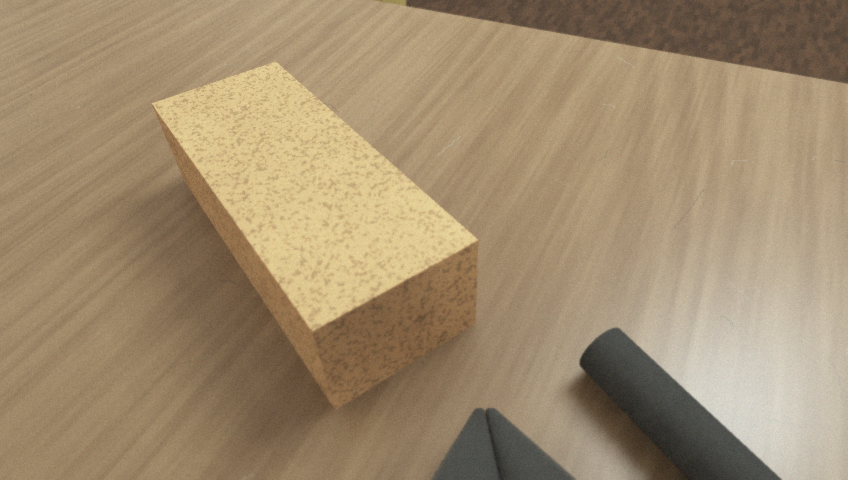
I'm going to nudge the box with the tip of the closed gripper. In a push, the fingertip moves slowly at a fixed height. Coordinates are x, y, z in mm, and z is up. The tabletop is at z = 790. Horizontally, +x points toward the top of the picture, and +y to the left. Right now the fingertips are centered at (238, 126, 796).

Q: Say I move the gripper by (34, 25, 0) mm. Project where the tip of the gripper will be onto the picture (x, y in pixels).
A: (396, 334)

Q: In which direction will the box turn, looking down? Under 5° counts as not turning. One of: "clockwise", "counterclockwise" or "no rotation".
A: no rotation
